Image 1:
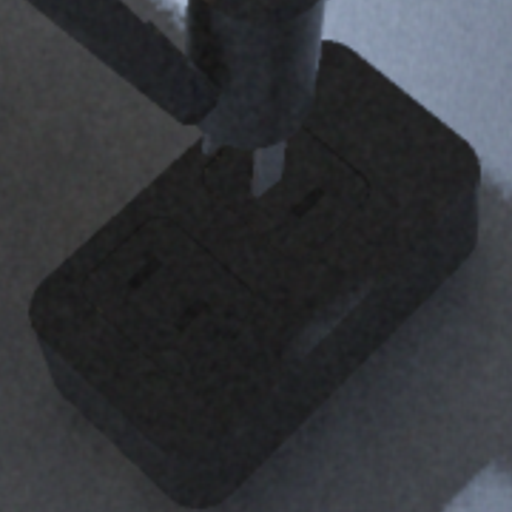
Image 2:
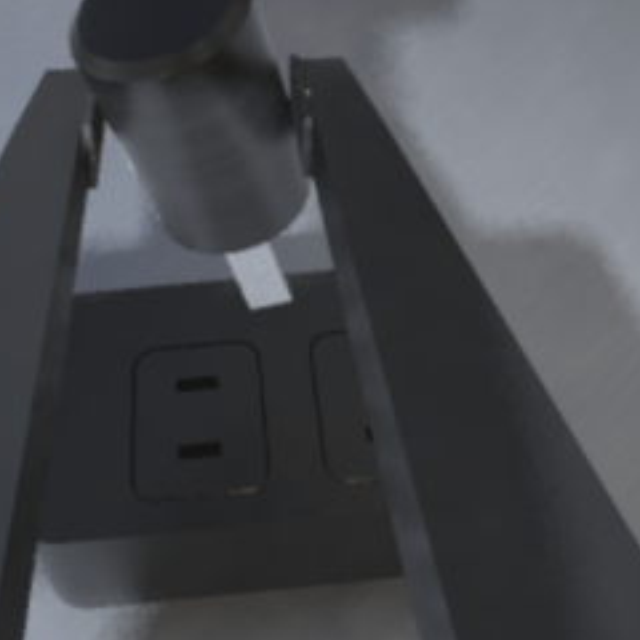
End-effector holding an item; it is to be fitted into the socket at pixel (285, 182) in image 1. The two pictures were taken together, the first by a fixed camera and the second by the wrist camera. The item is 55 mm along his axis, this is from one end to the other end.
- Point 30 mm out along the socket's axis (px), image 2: (180, 320)
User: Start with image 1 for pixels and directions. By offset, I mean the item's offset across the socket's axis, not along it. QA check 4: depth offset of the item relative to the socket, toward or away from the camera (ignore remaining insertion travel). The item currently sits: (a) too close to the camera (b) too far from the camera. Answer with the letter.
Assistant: a
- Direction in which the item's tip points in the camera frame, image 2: [0.24, 0.67, 0.70]
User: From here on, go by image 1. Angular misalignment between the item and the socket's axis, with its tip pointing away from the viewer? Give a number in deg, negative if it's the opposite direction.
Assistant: -8
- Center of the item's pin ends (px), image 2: (267, 267)
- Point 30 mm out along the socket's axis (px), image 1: (276, 109)
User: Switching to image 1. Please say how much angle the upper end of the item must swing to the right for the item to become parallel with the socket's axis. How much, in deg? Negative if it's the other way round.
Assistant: -8
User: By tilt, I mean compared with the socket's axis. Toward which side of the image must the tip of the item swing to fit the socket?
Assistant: Right
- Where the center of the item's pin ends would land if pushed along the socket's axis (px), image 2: (275, 380)
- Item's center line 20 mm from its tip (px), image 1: (247, 98)
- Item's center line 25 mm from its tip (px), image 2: (225, 166)
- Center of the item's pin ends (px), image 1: (241, 166)
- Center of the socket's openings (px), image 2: (198, 416)
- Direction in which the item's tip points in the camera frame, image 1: [-0.10, 0.67, 0.74]
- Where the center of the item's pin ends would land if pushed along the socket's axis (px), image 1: (254, 247)
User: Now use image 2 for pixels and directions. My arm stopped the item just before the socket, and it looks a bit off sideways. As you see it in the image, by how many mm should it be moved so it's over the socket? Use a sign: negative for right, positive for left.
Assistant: +14.3 mm
